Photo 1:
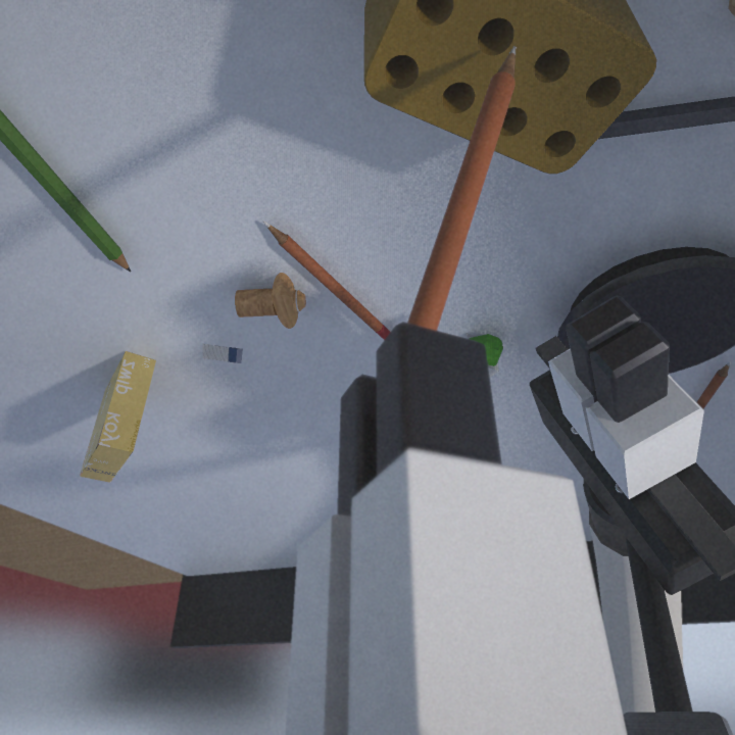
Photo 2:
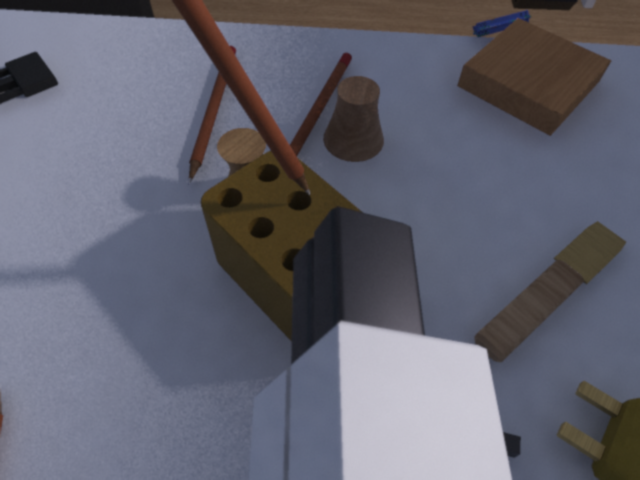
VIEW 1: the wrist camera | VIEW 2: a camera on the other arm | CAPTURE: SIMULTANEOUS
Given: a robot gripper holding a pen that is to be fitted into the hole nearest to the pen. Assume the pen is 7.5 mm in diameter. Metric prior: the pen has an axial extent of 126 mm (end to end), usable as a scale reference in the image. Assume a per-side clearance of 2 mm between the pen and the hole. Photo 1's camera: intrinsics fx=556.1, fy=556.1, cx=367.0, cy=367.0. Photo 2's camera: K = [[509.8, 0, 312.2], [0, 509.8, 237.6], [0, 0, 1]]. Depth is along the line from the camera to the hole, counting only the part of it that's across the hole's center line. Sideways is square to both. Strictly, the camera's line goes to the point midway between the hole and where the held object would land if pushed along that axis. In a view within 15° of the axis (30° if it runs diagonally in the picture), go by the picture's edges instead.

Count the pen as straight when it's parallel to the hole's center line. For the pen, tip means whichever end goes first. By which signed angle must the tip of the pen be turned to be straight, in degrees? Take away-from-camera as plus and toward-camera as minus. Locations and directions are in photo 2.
-2°
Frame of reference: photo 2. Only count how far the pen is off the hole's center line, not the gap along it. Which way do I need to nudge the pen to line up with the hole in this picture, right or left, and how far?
Left, 4.7 mm
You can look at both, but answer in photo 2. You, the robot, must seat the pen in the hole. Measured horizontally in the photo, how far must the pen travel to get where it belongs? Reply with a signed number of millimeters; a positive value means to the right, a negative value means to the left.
-4.7 mm
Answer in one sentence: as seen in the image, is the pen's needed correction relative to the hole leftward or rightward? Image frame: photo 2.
Its needed correction is leftward.
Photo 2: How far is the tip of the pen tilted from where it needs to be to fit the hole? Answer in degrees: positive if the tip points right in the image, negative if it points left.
+21°
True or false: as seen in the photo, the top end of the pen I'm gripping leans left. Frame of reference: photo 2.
True
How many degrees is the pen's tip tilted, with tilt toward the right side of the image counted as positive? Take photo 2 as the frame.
21°
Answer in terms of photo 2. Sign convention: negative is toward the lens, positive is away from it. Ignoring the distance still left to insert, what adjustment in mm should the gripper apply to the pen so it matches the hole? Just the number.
1.7
